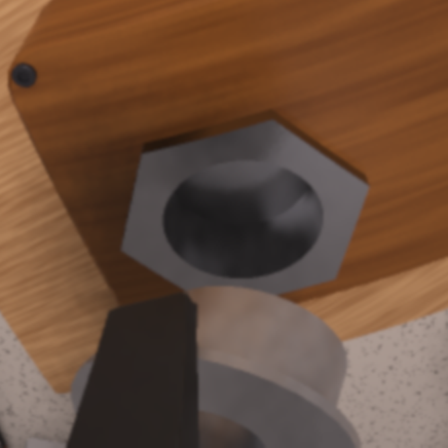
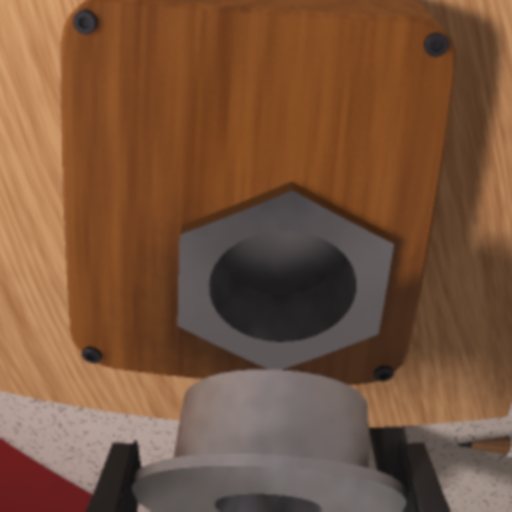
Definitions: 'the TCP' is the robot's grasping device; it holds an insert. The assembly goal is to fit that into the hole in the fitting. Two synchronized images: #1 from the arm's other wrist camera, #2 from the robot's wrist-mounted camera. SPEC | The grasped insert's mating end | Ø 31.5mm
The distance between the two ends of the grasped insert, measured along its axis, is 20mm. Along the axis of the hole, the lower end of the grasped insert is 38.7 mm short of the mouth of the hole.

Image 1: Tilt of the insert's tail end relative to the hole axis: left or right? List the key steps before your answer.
Leading end at (249, 350)
10 mm back along its center line: (229, 394)
If it were straight, that would be at (251, 394)
The difference has a component of 21.5 px left
At about 6.81 px/mm, that's 21.5 / 6.81 = 3.2 mm
Its tail end leans asin(3.2 / 10) = 19° that way, so its leading end points right
Answer: left
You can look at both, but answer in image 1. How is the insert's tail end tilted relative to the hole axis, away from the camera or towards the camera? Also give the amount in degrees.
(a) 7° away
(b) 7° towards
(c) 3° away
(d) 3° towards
c
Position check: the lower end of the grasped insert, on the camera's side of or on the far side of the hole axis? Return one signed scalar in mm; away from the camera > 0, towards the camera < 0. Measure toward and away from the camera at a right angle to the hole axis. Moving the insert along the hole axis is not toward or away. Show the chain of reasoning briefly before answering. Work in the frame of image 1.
Image 1: leading end at (249, 350), hole at (243, 223)
Image 2: leading end at (275, 409), hole at (282, 289)
Let g be the gap along the axis, d the offset away from image 1's camera, and s the offset to the right in image 1
s ≈ -0.1 mm
In image 1 it looks 22.3 mm out along the axis: 0.62 g + 0.79 d = 22.3
In image 2 it looks -2.0 mm across the axis (right is positive): 0.93 d + 0.36 s = -2.0
Solving: g = 38.7 mm, d = -2.1 mm
Answer: -2.1
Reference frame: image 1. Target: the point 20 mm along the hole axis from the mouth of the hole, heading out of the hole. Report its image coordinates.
(246, 286)
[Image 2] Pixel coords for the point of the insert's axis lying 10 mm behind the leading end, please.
(271, 458)
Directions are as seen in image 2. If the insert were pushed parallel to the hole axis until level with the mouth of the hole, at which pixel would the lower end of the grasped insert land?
(273, 287)
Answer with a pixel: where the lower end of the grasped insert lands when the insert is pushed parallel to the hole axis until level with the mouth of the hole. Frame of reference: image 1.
(242, 215)
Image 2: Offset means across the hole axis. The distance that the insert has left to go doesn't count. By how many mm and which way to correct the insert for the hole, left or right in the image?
2.0 mm right
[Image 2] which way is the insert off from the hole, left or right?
left
